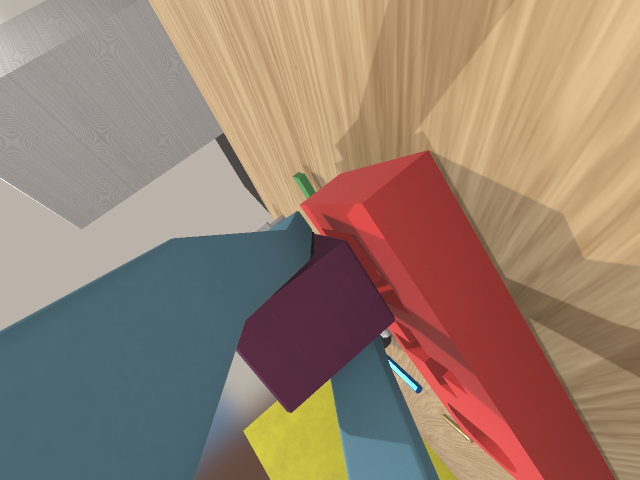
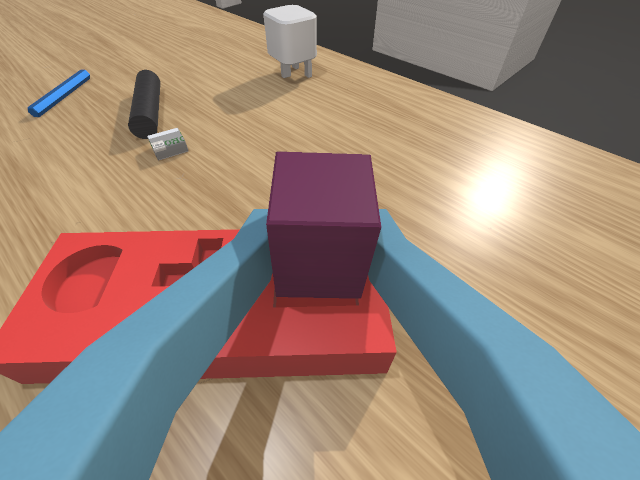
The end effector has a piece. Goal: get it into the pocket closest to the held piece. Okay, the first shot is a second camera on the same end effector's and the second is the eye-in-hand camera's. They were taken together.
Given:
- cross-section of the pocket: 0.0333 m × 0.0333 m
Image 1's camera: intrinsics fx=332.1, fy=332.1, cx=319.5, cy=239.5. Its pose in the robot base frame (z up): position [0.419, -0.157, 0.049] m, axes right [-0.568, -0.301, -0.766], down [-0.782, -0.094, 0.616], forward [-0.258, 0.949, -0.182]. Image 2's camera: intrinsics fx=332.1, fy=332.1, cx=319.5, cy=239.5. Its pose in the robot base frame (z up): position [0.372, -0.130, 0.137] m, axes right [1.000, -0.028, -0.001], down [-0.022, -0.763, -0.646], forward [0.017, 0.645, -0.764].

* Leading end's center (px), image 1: [350, 271]
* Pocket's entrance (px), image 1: [361, 268]
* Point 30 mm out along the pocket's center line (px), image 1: [296, 323]
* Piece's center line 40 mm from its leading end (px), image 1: [258, 345]
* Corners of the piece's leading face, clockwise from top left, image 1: [313, 233], [346, 240], [394, 316], [352, 293]
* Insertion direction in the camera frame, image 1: [0.77, -0.62, 0.18]
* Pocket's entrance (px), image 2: [315, 271]
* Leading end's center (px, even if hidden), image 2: [318, 263]
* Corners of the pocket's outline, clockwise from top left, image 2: [277, 241], [351, 239], [359, 305], [272, 307]
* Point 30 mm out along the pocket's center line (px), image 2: [314, 221]
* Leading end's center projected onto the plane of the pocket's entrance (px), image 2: [318, 269]
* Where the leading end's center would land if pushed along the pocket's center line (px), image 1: [358, 264]

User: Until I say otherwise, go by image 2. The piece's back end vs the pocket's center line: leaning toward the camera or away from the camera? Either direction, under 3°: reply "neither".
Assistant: neither

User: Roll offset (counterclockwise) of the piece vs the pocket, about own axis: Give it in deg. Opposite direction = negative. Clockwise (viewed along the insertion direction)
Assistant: -2

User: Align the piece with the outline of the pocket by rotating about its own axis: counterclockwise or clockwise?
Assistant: Counterclockwise

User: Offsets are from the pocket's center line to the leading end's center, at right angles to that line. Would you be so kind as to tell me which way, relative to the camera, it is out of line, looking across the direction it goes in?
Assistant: Away from the camera

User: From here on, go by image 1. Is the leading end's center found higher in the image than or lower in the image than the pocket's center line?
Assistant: Higher
